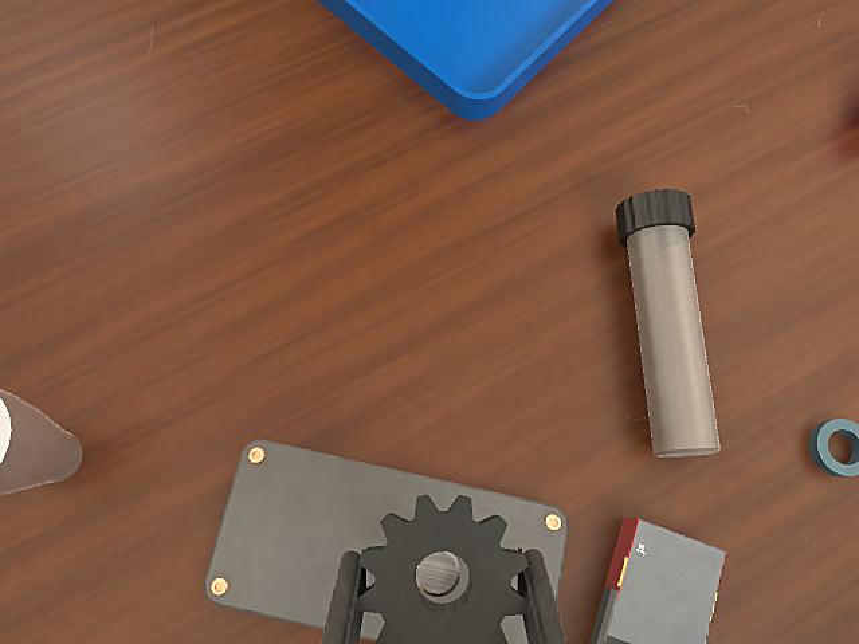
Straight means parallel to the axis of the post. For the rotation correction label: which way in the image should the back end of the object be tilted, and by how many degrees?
Right, 3.2°
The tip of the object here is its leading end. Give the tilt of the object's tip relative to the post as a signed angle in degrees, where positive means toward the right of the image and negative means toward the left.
+3.2°
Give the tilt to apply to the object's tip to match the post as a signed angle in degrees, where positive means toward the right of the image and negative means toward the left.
-3.2°
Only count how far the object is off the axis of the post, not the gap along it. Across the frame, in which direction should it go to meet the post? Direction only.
left
